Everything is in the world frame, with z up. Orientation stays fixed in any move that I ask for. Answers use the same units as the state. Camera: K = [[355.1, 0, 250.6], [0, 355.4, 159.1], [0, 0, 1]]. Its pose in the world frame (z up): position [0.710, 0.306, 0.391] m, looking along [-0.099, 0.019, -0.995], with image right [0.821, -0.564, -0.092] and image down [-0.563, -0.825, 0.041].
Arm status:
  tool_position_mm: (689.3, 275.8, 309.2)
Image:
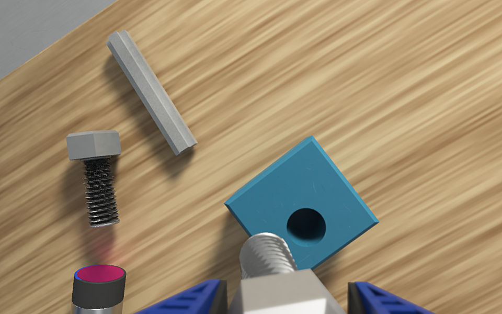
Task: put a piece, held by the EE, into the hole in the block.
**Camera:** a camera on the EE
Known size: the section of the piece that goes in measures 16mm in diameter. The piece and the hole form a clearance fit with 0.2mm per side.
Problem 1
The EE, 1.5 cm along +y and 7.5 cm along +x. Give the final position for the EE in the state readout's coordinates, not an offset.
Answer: (764.3, 290.8, 309.2)
